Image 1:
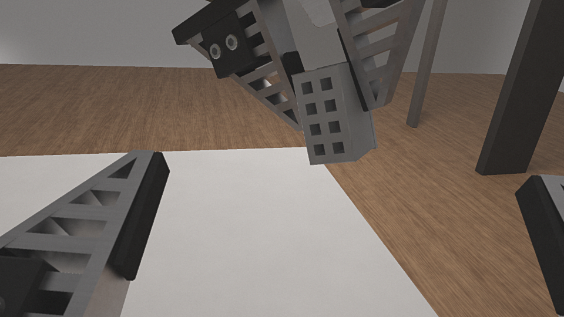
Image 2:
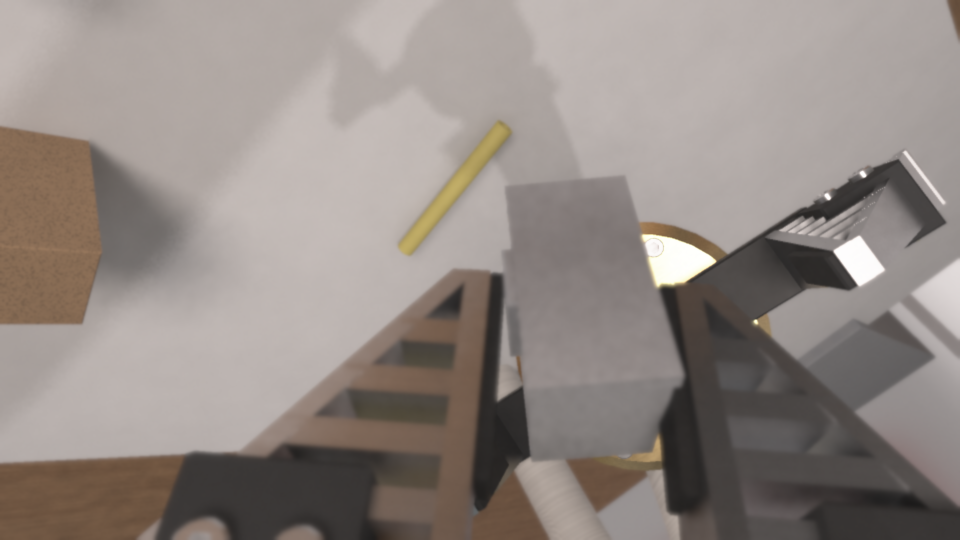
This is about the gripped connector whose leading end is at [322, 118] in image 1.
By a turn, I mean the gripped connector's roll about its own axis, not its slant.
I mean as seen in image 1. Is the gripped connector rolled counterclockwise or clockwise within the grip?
clockwise
